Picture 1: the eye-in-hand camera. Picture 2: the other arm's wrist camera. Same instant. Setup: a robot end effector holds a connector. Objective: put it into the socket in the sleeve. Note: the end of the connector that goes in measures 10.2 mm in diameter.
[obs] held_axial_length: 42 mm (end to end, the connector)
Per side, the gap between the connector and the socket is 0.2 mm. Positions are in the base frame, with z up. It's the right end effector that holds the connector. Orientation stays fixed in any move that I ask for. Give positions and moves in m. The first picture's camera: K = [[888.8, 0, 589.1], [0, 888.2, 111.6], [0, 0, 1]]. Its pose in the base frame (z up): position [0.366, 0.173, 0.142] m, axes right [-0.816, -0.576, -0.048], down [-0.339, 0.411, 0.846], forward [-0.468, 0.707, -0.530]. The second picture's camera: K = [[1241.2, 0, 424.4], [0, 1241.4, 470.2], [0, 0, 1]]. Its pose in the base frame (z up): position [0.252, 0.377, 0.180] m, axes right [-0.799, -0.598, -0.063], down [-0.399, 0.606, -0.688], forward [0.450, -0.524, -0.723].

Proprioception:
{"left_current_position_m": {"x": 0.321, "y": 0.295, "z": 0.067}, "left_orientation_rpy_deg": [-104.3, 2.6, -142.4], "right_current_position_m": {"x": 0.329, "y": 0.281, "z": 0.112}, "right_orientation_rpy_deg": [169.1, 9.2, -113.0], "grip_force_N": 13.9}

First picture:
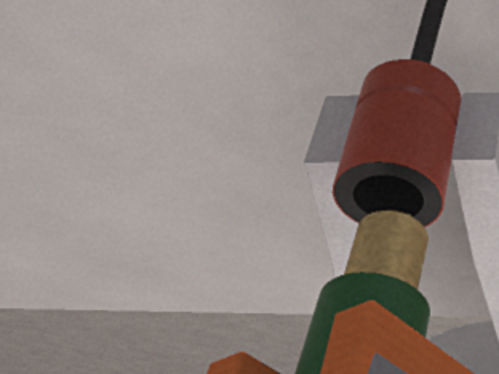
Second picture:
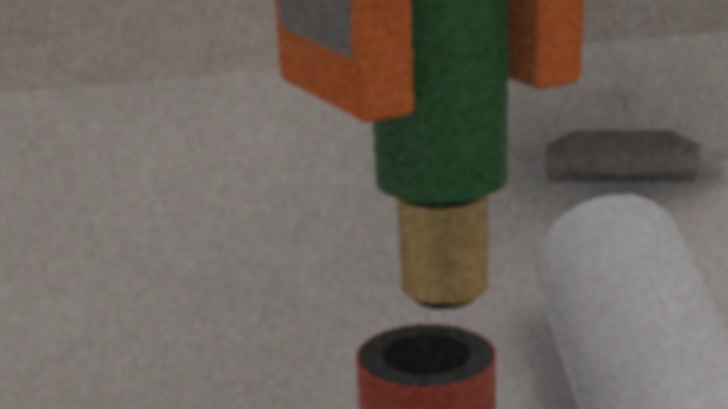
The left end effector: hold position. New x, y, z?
{"x": 0.321, "y": 0.295, "z": 0.067}
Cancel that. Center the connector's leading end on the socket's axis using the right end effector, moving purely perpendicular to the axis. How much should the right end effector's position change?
{"x": 0.001, "y": 0.003, "z": 0.000}
